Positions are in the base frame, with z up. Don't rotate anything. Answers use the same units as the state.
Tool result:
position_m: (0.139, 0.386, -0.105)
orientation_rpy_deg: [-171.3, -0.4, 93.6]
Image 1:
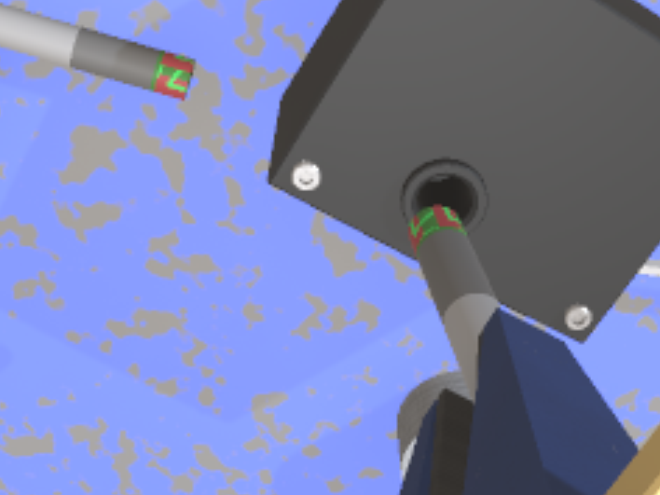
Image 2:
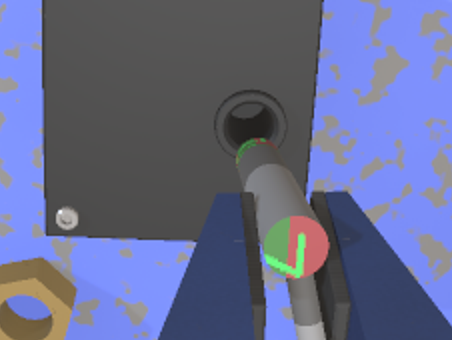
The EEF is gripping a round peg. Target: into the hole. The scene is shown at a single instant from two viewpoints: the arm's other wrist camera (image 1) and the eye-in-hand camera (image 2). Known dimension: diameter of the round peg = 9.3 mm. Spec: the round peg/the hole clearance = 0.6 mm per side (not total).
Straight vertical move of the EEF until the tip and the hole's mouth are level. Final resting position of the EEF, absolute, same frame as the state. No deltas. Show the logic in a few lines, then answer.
Now at (0.139, 0.386, -0.105)
Move by (0.000, 0.000, -0.012)
x: 0.139 + 0.000 = 0.139
y: 0.386 + 0.000 = 0.386
z: -0.105 - 0.012 = -0.117
Answer: (0.139, 0.386, -0.117)
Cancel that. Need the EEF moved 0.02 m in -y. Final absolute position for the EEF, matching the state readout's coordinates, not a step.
(0.139, 0.366, -0.105)
